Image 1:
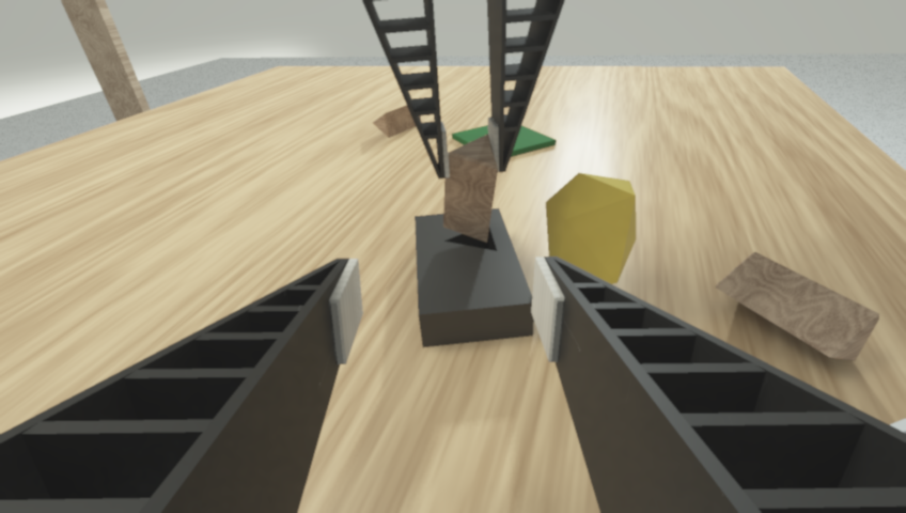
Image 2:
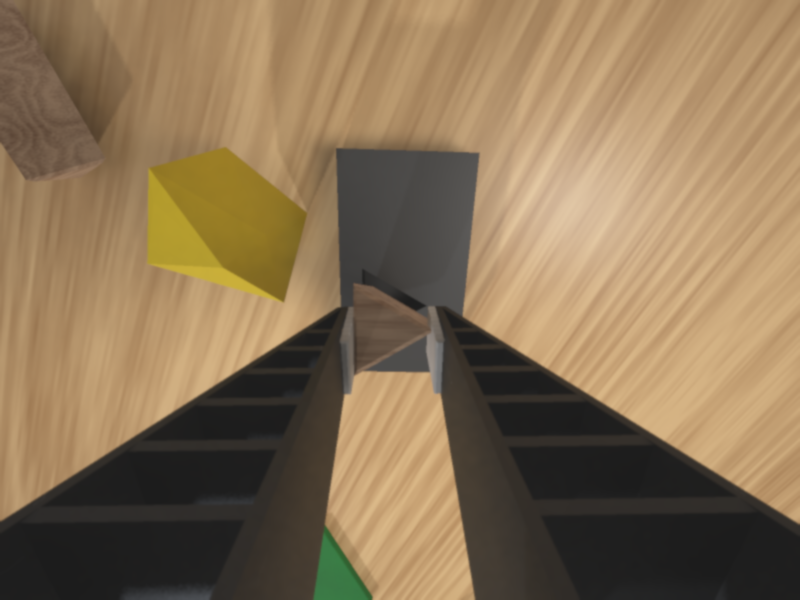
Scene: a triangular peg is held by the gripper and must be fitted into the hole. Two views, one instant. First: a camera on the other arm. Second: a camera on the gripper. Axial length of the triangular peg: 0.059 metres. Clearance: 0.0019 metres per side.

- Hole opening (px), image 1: [476, 237]
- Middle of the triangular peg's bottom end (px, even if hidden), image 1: [469, 226]
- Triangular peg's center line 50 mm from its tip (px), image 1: [476, 163]
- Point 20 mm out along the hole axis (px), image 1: [475, 208]
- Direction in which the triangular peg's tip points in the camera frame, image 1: [-0.04, 0.60, 0.80]
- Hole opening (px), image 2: [384, 304]
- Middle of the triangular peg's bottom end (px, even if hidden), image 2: [391, 317]
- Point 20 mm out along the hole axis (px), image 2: [383, 323]
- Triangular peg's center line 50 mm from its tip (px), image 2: [382, 328]
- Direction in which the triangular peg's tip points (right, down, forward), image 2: [0.04, -0.03, 1.00]
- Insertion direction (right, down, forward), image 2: [-0.01, -0.38, 0.92]
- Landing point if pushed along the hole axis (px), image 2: [391, 312]
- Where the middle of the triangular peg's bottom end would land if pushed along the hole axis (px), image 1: [470, 235]

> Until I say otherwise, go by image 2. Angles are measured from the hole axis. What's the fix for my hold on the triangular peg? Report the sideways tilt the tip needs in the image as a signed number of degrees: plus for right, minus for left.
-4°

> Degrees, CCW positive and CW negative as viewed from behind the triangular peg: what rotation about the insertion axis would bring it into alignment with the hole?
-2°

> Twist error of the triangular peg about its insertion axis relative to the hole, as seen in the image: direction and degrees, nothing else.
counterclockwise 2°

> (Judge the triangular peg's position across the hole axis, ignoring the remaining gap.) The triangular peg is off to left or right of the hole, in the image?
Right

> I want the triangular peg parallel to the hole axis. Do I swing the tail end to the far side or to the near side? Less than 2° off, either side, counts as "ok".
Far side

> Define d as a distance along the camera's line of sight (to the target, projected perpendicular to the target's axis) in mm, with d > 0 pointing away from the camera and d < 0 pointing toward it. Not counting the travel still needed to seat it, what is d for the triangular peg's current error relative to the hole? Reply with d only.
3.7

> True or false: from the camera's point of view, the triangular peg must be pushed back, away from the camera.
False
